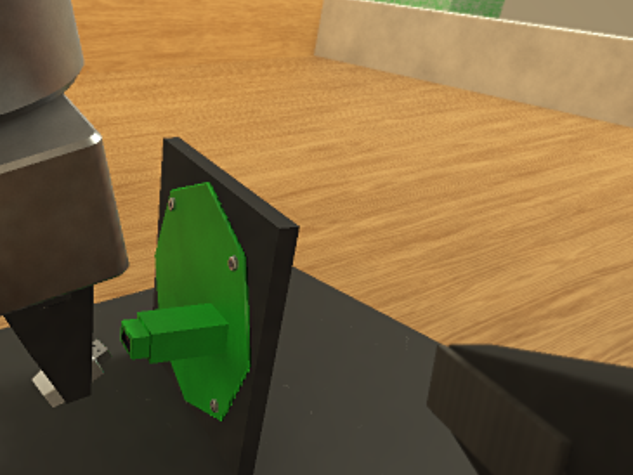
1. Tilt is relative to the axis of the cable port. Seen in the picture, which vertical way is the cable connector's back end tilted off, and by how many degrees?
Down, 29°

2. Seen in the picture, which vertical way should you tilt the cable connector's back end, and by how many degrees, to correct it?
Up, 29°

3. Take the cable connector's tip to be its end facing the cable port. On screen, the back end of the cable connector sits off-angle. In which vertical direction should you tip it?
Up

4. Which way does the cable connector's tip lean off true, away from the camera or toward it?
Toward

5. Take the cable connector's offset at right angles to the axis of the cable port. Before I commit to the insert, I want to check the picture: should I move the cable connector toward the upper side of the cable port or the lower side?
Move it toward the upper side in the picture.

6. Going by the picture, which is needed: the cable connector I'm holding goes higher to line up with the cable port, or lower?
higher

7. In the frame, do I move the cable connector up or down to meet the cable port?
up
